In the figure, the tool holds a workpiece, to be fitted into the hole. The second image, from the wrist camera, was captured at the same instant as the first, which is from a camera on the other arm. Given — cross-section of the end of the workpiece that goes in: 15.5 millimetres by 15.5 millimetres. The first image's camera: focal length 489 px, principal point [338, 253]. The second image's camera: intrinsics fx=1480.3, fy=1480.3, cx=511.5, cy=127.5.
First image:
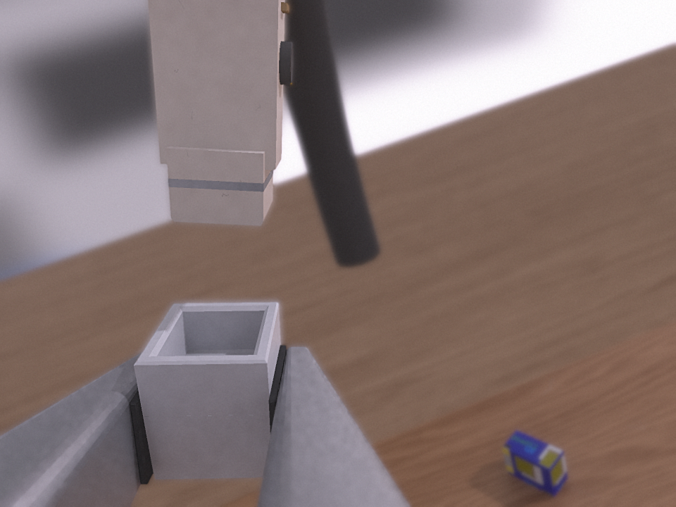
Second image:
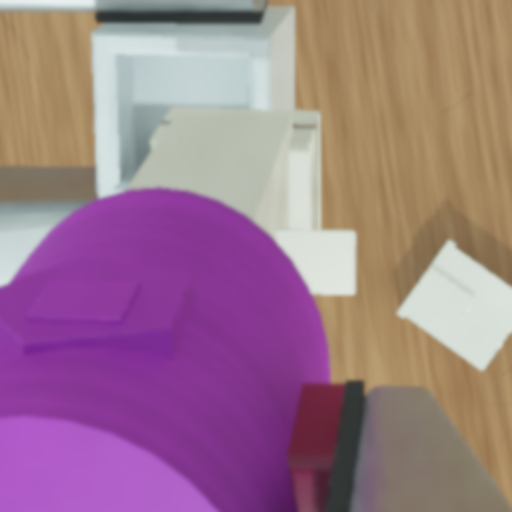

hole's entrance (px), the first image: [214, 328]
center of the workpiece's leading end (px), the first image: [226, 212]
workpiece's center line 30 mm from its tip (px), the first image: [221, 34]
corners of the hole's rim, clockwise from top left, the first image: [182, 308], [264, 307], [252, 352], [155, 353]
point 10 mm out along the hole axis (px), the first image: [208, 276]
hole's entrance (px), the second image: [182, 121]
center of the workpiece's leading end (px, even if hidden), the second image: [248, 176]
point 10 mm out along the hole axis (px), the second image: [164, 141]
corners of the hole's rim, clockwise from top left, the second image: [113, 54], [247, 58], [249, 186], [117, 183]
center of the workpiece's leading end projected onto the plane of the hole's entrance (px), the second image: [271, 136]
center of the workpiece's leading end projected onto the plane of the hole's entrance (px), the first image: [234, 301]
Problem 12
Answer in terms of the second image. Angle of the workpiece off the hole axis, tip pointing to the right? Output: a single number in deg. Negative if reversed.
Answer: -1
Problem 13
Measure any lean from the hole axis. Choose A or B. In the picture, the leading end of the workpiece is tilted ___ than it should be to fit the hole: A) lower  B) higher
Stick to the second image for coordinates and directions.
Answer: B
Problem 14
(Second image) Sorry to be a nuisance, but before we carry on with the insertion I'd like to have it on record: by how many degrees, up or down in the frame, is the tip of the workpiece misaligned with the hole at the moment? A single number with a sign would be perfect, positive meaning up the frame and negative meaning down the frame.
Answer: +3°
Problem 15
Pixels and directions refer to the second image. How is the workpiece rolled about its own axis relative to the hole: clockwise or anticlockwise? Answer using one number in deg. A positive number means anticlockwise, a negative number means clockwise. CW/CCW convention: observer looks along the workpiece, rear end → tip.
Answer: 0
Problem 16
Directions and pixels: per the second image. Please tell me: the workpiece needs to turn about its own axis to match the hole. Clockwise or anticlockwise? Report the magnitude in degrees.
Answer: 0°
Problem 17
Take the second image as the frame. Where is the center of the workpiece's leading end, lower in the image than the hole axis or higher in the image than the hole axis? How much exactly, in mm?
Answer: lower, 1.9 mm
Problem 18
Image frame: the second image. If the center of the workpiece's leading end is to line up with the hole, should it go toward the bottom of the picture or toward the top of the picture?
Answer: up
